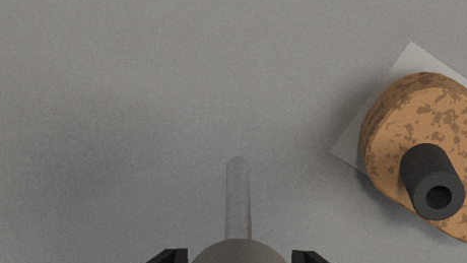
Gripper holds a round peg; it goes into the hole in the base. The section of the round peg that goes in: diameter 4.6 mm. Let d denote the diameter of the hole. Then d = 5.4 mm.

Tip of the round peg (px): [238, 166]
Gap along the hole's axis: 3 mm

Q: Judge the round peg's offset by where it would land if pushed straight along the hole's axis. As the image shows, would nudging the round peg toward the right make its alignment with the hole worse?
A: No

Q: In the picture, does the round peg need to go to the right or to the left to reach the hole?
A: It needs to go to the right.

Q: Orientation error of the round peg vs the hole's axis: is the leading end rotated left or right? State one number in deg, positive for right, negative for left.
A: -1
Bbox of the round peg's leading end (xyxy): [226, 155, 249, 177]
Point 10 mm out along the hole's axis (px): [448, 218]

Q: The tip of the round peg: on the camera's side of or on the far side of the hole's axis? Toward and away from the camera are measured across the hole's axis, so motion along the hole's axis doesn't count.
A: Camera's side

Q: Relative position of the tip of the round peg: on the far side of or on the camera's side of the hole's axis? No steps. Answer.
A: Camera's side
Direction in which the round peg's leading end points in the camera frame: [-0.01, -0.40, 0.92]
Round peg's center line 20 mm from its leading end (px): [238, 202]
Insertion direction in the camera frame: [0.00, -0.46, 0.89]
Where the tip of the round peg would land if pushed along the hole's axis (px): [238, 161]
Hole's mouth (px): [438, 197]
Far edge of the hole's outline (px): [440, 209]

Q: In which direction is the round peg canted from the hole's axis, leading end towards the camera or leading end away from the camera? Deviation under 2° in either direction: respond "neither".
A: Away
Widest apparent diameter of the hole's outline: 27 px
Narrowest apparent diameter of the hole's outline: 23 px
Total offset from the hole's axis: 41 mm
